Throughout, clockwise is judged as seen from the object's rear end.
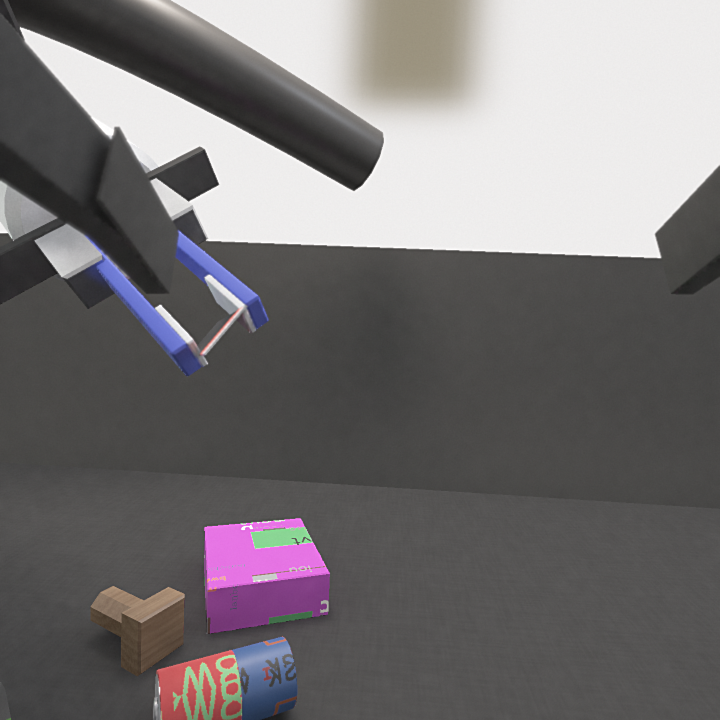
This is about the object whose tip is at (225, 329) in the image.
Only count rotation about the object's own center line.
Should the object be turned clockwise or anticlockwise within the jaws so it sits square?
anticlockwise
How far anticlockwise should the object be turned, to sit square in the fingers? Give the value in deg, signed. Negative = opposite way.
+15.1
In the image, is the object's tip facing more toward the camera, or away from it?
toward
